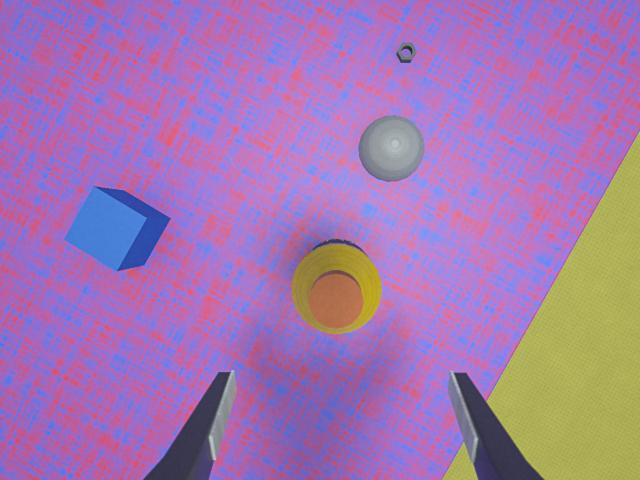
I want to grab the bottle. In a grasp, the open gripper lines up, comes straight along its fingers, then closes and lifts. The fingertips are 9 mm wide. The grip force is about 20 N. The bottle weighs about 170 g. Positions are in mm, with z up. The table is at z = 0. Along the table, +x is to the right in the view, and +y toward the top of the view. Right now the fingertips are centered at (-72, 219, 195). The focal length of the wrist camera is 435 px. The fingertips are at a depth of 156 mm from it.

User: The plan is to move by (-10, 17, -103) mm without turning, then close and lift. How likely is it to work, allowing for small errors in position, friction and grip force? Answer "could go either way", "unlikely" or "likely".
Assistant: likely

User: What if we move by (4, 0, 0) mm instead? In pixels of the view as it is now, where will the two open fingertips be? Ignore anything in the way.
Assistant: (247, 380) and (460, 381)

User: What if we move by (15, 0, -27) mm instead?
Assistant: (286, 357) and (469, 358)

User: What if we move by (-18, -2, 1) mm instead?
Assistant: (185, 387) and (396, 387)

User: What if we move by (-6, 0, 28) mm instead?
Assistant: (192, 413) and (450, 415)
